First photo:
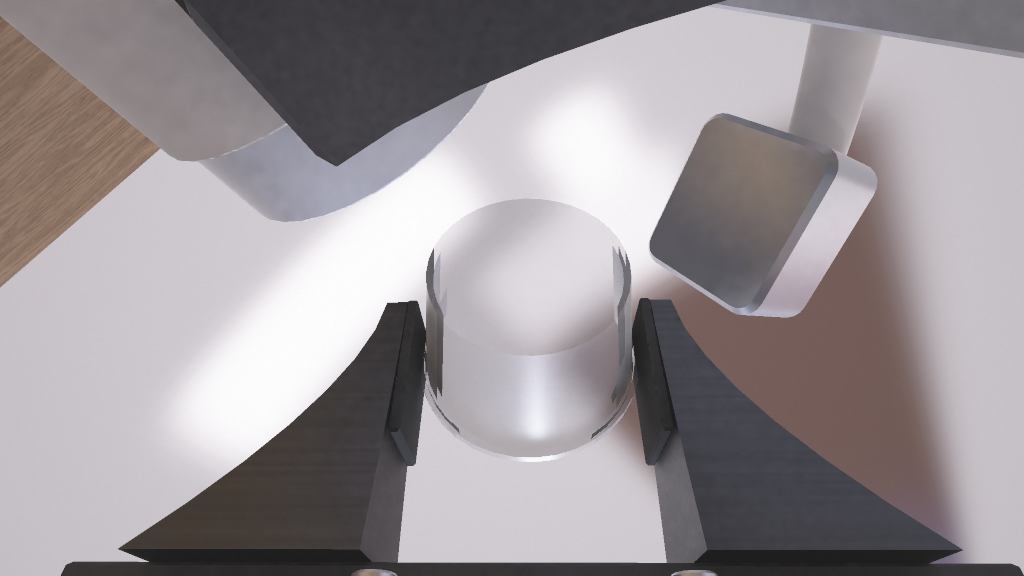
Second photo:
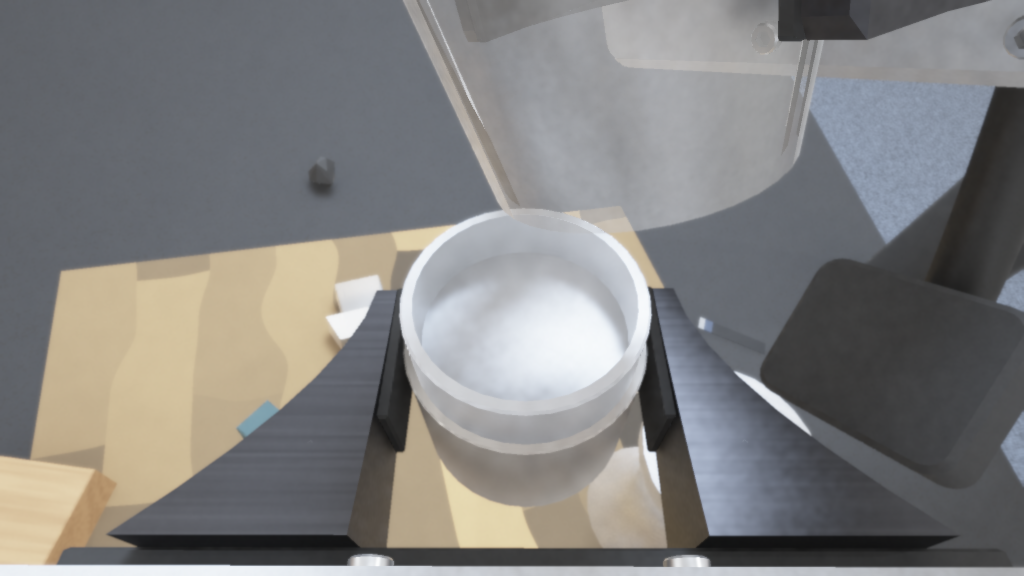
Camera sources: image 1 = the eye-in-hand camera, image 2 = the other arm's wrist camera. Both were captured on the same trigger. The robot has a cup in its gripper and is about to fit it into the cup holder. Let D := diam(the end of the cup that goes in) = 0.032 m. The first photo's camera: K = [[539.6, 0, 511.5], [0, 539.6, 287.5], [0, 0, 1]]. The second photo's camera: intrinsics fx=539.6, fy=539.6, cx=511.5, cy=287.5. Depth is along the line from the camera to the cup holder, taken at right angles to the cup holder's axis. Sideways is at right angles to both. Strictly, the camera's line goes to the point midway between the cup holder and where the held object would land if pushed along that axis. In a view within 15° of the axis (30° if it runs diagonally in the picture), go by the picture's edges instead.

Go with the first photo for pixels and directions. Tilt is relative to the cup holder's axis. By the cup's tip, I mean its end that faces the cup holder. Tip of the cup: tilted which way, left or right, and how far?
21.6° to the right
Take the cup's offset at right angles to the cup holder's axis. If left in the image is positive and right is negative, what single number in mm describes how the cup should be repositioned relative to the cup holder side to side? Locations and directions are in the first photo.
+4 mm
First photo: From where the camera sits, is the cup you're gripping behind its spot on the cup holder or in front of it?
In front
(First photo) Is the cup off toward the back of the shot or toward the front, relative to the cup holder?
Toward the front
